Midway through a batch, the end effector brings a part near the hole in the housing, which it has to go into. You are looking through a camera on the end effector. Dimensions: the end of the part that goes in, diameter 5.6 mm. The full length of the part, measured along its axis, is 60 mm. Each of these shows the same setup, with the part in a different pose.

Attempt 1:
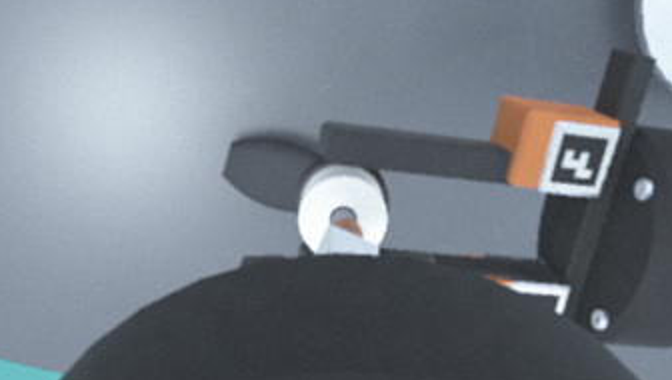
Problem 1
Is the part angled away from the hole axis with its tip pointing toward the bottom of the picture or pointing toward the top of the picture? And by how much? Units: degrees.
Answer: 0°
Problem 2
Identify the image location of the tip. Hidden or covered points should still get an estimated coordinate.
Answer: [343, 219]
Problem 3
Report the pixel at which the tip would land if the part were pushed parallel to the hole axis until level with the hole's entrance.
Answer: [343, 219]

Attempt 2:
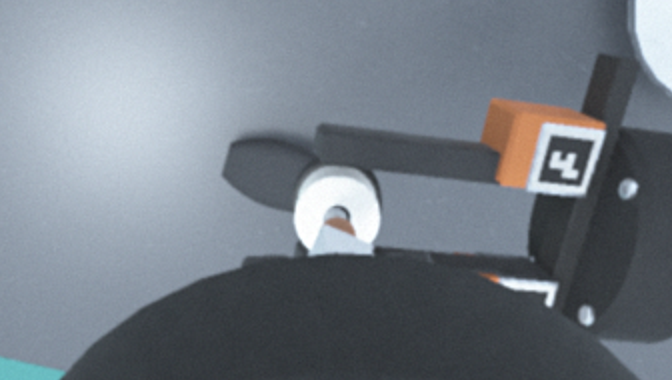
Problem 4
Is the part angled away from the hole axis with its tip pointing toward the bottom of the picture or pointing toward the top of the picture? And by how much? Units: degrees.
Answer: 0°
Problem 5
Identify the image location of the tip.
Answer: [334, 219]
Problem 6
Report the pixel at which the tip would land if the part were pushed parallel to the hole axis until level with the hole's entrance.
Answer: [334, 211]

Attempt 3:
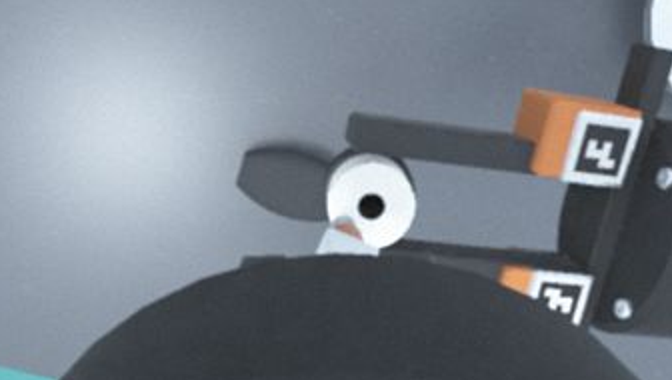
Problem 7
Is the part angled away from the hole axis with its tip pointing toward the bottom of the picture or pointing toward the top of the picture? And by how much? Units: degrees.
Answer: 0°
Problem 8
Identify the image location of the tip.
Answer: [343, 226]
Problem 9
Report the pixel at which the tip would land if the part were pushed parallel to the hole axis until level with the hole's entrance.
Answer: [342, 221]

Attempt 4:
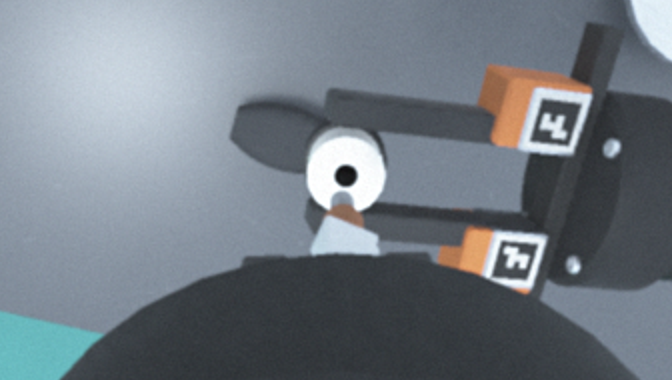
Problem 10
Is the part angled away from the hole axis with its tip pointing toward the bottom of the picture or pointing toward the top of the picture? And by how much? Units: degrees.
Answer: Up, 3°
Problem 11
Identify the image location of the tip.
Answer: [342, 201]
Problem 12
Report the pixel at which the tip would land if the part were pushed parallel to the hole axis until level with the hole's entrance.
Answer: [340, 171]

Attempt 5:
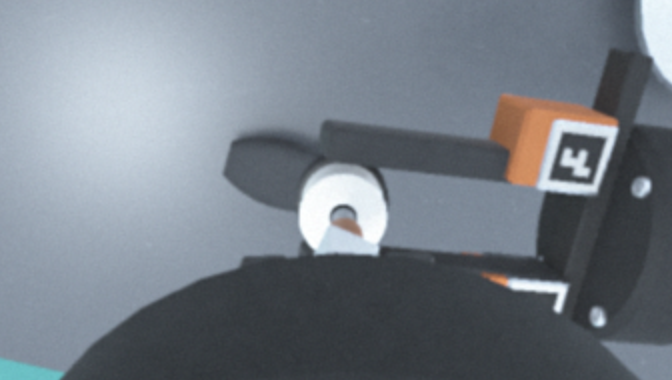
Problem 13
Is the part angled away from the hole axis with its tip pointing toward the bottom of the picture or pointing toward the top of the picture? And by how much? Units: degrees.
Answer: 0°
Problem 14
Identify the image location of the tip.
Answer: [343, 219]
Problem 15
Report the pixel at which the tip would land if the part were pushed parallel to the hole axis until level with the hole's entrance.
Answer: [343, 217]

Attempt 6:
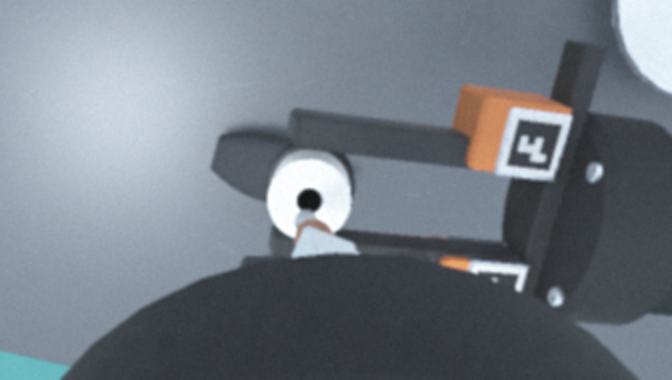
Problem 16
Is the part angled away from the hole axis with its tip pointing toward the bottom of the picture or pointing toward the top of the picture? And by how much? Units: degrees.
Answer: 0°
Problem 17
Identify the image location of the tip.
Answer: [305, 221]
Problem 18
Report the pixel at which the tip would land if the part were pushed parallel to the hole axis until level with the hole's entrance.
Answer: [306, 208]

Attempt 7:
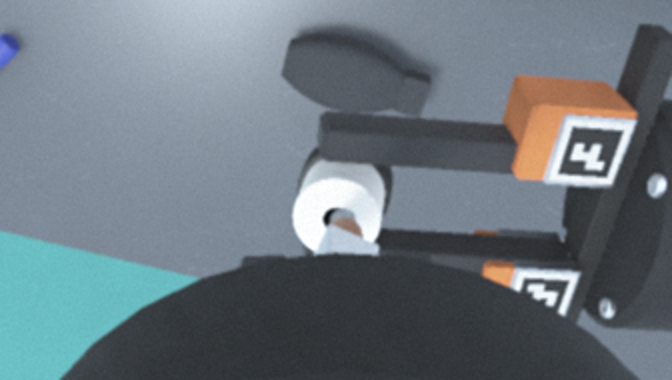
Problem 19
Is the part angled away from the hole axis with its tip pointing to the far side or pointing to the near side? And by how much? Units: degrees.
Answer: Far side, 13°
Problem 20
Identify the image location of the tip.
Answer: [343, 219]
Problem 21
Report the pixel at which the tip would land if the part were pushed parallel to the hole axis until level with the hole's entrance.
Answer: [343, 218]
